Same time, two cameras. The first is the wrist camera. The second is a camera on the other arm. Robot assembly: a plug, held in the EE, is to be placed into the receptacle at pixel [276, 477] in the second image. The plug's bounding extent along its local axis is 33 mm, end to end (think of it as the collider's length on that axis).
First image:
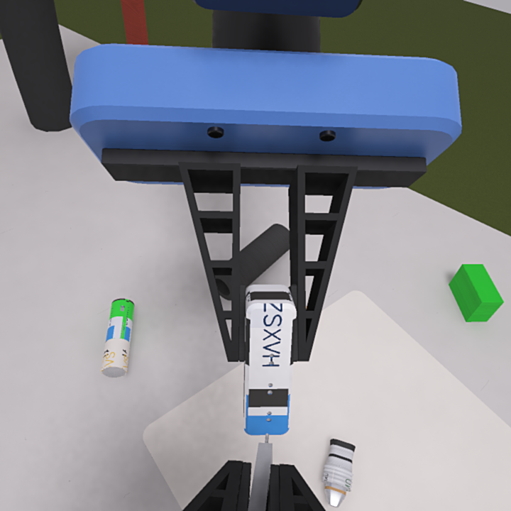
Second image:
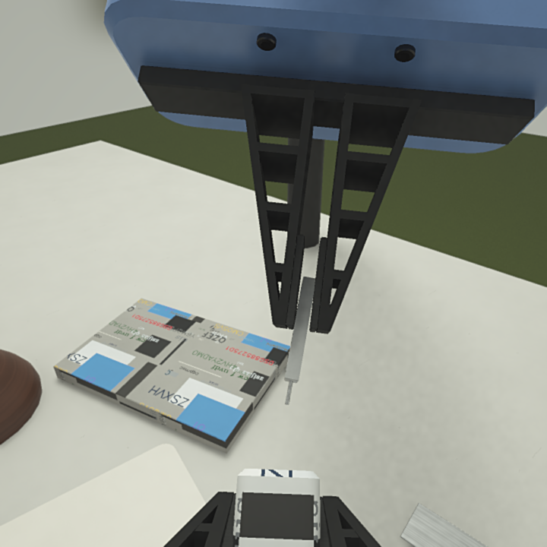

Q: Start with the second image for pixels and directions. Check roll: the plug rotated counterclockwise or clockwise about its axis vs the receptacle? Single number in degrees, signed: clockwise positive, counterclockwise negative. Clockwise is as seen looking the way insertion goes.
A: -2

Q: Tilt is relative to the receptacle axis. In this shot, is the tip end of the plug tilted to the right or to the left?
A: It's tilted to the left.

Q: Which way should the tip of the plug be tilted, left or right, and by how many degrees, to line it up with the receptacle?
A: Right, 9 degrees

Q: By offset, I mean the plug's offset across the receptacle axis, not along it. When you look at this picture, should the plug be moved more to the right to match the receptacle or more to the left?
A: left

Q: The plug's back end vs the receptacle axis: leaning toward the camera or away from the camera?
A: toward

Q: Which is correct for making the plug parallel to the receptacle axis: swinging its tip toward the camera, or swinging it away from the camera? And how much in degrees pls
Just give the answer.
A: toward, 8°

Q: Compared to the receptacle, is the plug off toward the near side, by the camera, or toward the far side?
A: Toward the near side, 6.0 mm.
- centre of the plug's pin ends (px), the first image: (267, 439)
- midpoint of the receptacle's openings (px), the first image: (269, 417)
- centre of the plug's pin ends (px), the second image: (286, 404)
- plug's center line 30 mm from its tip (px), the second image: (306, 292)
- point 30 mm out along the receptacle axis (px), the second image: (280, 358)
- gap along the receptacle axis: 16.6 mm
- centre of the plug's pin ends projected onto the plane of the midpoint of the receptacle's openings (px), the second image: (284, 476)
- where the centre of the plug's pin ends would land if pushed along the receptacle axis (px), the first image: (263, 400)

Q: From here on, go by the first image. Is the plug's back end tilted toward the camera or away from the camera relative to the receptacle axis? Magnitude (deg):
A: toward, 9°
